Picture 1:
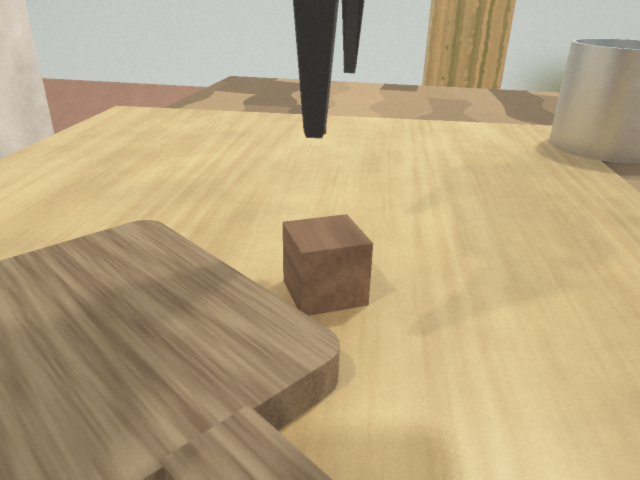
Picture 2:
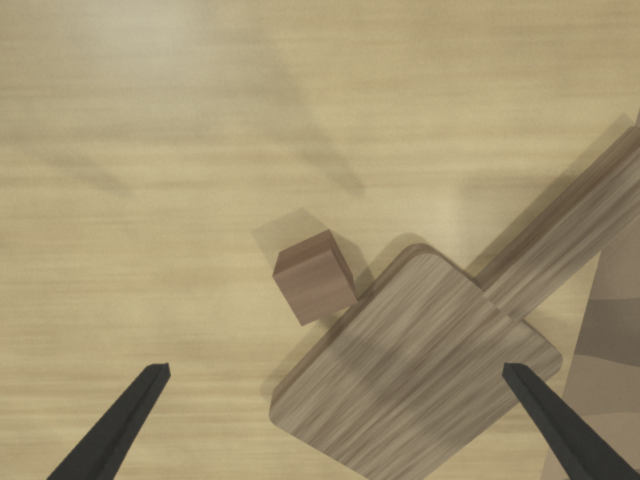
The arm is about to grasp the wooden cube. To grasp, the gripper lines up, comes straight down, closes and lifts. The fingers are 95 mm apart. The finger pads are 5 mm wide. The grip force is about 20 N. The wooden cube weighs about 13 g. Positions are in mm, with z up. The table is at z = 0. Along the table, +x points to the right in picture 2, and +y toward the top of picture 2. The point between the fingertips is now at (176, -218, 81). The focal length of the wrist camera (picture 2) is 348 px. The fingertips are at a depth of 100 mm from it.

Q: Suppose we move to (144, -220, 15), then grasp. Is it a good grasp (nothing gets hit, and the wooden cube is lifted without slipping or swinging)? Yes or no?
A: Yes

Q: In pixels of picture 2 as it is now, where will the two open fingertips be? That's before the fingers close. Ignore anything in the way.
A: (159, 276) and (363, 276)

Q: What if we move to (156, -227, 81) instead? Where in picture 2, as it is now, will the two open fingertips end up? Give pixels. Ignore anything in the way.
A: (108, 394) and (430, 394)

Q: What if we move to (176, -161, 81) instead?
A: (134, 170) and (546, 169)

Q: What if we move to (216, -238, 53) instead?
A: (313, 361) and (562, 361)

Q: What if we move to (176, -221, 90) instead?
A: (158, 401) and (516, 401)

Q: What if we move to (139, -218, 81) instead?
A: (43, 368) and (375, 368)

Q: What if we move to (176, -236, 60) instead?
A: (201, 369) and (464, 369)

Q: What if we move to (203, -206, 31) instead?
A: (282, 262) and (513, 261)
